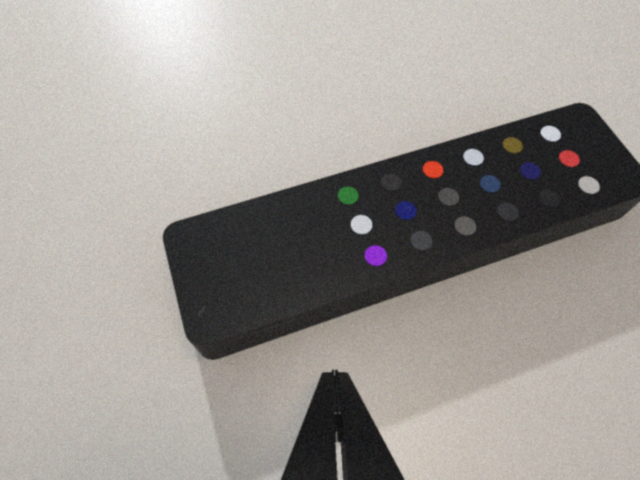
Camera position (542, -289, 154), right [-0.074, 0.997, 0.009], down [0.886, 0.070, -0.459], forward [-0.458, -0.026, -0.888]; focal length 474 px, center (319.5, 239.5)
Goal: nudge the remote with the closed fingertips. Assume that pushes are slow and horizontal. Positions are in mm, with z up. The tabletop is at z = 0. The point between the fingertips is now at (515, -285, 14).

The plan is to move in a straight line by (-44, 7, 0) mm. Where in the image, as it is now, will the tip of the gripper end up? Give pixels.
(364, 246)

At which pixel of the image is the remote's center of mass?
(411, 220)

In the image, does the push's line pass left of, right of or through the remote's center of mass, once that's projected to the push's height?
Left of it

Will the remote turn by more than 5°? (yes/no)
yes
